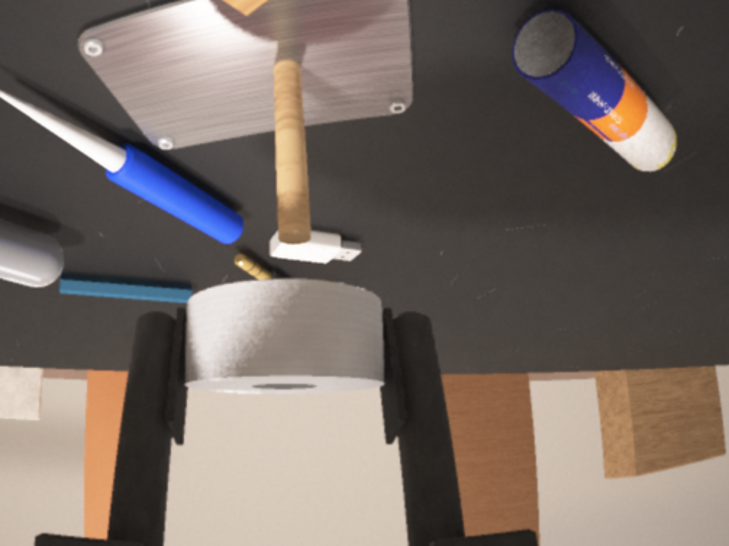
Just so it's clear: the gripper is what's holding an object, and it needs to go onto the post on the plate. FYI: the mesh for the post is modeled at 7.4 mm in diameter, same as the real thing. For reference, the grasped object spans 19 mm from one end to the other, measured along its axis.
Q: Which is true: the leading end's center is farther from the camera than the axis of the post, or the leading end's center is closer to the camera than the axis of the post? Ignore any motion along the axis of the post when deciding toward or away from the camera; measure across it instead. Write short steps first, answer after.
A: Leading end at x=284, y=305, post at x=294, y=238
Gap along the axis ≈ 12.9 mm
Pushed straight on, it lands at x=282, y=254
Its miss has a component of 16.0 px farther from the camera
Scale that way ≈ 1.76 px/mm
Offset = 16.0 / 1.76 = 9.1 mm
Final answer: Farther

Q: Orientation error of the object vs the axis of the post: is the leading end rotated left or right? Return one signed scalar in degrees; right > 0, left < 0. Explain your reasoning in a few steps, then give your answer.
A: Leading end at x=284, y=305
10 mm back along its center line: x=284, y=348
If it were straight, that would be at x=285, y=347
The difference has a component of 1.0 px left
At about 4.38 px/mm, that's 1.0 / 4.38 = 0.2 mm
Its rear end leans asin(0.2 / 10) = 1° that way, so its leading end points right
Final answer: 1

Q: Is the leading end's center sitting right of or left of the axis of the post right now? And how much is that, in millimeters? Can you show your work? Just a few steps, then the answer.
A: Leading end at x=284, y=305, post at x=294, y=238
Gap along the axis ≈ 12.9 mm
Pushed straight on, it lands at x=282, y=254
Its miss has a component of 12.5 px left
Scale that way ≈ 4.29 px/mm
Offset = 12.5 / 4.29 = 2.9 mm
Final answer: 2.9 mm left

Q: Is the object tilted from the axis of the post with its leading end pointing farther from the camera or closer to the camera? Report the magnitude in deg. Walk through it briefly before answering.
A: If it were straight, the object would be seen about 72° from end-on
It's seen about 76° from end-on
Its rear end leans 76 - 72 = 4° farther from the camera, so its leading end points closer to the camera
Final answer: 4° closer

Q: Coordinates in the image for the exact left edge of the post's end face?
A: x=278, y=238

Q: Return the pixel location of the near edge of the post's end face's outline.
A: x=294, y=231

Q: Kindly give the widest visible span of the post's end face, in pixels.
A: 33

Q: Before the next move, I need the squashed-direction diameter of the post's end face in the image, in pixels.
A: 14

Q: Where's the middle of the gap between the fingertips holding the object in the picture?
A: x=284, y=324

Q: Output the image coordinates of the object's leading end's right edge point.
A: x=379, y=304

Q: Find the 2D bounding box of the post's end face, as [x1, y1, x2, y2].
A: [278, 231, 311, 245]

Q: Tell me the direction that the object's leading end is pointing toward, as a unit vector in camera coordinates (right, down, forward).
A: [0.00, -0.98, 0.22]

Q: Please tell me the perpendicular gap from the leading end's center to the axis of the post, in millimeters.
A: 9.6

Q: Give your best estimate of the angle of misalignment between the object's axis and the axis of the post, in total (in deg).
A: 4
